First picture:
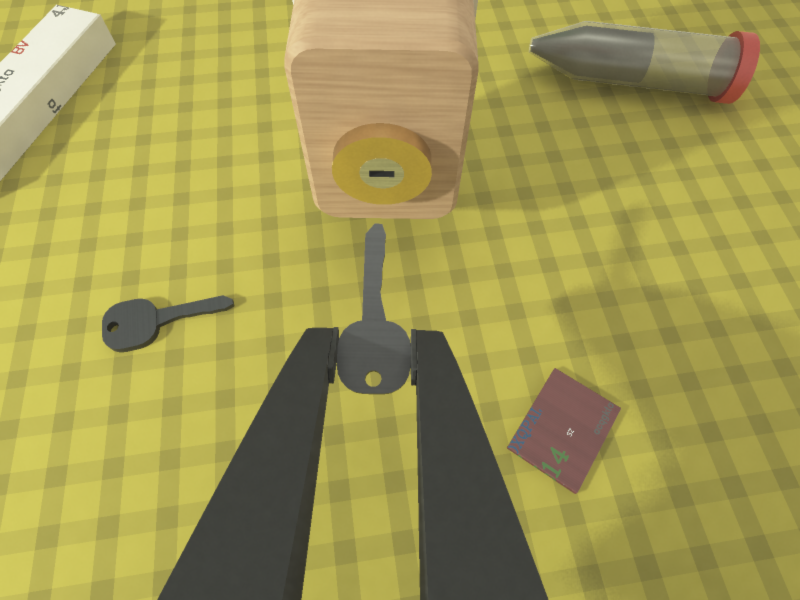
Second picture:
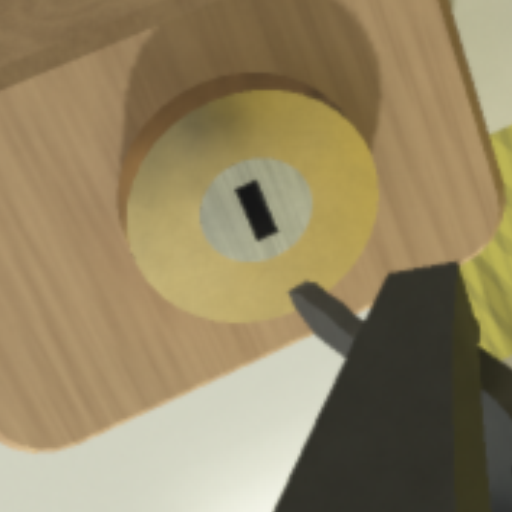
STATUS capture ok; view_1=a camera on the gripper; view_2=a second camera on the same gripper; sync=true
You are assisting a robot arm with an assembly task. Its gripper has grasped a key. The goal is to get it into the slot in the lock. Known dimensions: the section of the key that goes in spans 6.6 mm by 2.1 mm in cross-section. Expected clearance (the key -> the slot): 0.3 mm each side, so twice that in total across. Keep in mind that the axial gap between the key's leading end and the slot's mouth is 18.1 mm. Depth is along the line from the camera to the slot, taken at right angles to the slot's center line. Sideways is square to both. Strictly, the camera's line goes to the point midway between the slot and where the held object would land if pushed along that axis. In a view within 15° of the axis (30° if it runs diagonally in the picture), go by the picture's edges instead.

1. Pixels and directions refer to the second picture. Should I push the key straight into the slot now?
Not yet. Tilt the key's back end 13° to the left, pivoting on its leading end. Move the key 1 mm to the right. Then push it straight in.
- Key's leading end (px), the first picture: (378, 225)
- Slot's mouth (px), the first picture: (381, 173)
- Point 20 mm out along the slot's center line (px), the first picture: (379, 232)
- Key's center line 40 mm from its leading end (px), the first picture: (373, 376)
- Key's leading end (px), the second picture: (299, 293)
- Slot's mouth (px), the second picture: (256, 210)
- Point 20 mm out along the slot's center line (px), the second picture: (309, 297)
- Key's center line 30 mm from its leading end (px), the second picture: (468, 419)
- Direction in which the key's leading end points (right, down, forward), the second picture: [-0.61, -0.37, 0.70]
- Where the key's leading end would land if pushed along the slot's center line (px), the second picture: (252, 215)
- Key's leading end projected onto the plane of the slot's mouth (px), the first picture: (380, 172)
